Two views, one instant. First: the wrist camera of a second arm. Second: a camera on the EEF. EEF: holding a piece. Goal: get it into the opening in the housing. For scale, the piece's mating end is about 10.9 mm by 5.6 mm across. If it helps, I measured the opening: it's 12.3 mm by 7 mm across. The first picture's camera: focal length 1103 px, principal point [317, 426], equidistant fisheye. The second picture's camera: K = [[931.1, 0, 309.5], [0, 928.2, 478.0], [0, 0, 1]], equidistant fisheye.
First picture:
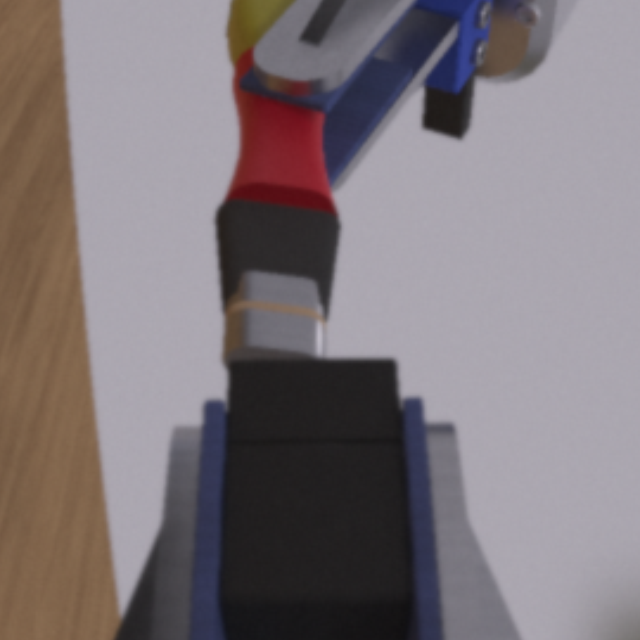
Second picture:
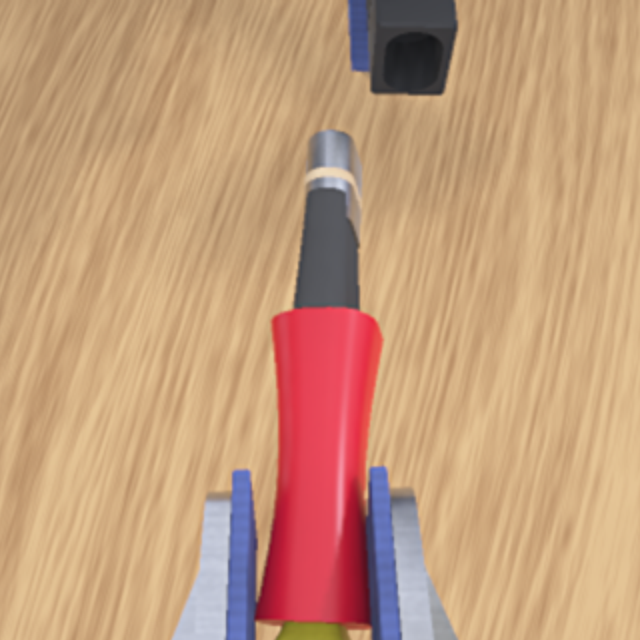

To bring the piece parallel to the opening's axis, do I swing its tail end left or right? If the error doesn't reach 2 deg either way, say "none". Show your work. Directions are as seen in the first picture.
Tip at [273, 366]
50 mm back along its center line: [281, 101]
If it were straight, that would be at [279, 86]
The difference has a component of 2.3 px right
At about 7.36 px/mm, that's 2.3 / 7.36 = 0.3 mm
Its tail end leans asin(0.3 / 50) = 0° that way
Answer: none
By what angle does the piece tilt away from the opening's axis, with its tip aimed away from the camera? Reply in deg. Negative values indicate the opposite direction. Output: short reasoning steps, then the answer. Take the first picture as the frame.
Tip at [273, 366]
50 mm back along its center line: [281, 101]
If it were straight, that would be at [279, 86]
The difference has a component of 14.6 px away from the camera
At about 5.92 px/mm, that's 14.6 / 5.92 = 2.5 mm
Its tail end leans asin(2.5 / 50) = 3° that way, so its tip points toward the camera
Answer: -3
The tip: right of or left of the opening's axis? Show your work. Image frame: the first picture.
Tip at [273, 366], opening at [313, 390]
Gap along the axis ≈ 11.0 mm
Pushed straight in, it lands at [272, 452]
Its miss has a component of 40.6 px left
Scale that way ≈ 10.66 px/mm
Offset = 40.6 / 10.66 = 3.8 mm
Answer: left
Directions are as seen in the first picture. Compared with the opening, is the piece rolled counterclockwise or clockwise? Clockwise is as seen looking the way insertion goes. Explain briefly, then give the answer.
Across its tip, its midline runs from [224, 360] to [322, 372]
Matched to the opening, that would run from [224, 367] to [323, 366]
So it's rolled about 11° counterclockwise
Answer: counterclockwise
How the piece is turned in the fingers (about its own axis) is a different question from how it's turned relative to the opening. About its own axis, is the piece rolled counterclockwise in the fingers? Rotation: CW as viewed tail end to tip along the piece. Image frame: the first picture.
yes
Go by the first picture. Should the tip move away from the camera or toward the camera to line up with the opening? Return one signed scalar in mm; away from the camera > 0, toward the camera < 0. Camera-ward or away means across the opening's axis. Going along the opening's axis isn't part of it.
-9.5
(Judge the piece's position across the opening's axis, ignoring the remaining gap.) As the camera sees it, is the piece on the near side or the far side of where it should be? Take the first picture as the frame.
the far side
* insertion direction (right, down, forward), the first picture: [0.01, 0.79, -0.61]
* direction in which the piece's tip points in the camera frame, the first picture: [0.01, 0.76, -0.65]
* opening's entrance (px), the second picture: [412, 62]
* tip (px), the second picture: [335, 153]
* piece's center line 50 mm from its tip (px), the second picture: [317, 574]
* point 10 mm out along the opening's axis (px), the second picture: [417, 129]
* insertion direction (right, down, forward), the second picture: [-0.01, -0.98, 0.21]
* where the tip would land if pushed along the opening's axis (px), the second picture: [333, 80]
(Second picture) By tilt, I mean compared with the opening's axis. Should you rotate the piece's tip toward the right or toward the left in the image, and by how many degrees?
Toward the left, 3°
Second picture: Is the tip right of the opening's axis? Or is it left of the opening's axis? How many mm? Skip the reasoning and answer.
left, 9.7 mm
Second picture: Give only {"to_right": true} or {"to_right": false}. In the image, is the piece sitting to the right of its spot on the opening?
{"to_right": false}
